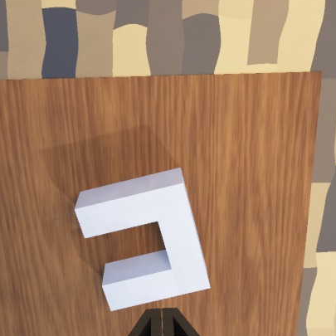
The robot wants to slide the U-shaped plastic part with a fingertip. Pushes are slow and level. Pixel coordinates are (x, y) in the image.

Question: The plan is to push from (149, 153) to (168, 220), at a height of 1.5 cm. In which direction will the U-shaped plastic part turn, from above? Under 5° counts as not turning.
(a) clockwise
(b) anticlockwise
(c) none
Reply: a
